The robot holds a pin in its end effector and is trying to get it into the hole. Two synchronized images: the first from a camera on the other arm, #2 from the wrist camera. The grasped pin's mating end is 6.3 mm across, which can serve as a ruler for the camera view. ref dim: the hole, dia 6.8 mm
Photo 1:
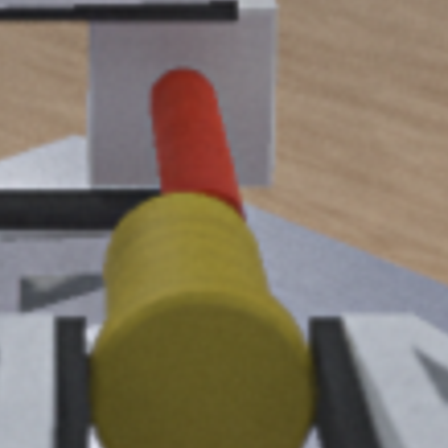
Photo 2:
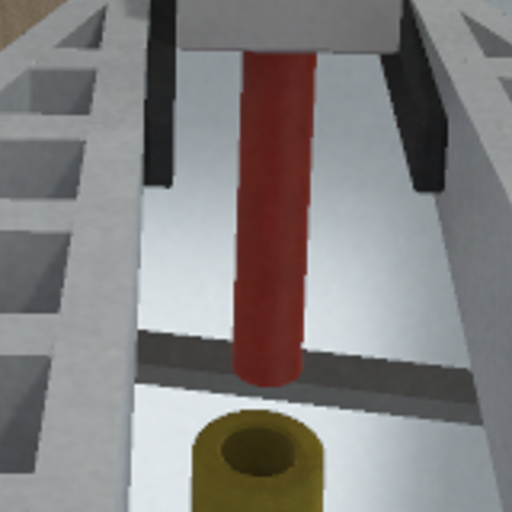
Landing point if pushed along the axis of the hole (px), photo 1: (213,259)
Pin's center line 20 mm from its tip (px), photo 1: (191,147)

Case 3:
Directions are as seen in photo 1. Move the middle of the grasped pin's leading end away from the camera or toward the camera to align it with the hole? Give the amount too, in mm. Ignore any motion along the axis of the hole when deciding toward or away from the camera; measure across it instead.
Away, 0.2 mm
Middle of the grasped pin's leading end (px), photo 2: (266,365)
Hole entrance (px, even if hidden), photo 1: (182,266)
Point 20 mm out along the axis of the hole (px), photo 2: (266,248)
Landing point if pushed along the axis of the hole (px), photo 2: (264,432)
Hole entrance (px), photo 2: (258,448)
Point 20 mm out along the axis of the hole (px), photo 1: (169,179)
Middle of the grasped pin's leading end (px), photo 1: (207,227)
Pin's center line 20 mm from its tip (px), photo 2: (274,163)

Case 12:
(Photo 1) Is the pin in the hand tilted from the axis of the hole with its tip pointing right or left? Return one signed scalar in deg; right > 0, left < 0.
0

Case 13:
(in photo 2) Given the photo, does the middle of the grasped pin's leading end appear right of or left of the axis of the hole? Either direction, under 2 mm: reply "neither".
neither
